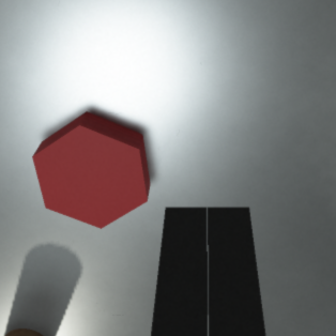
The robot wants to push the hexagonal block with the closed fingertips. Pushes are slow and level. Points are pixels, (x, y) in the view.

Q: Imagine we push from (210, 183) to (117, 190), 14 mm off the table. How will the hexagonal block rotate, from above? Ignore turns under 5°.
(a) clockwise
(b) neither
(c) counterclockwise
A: a
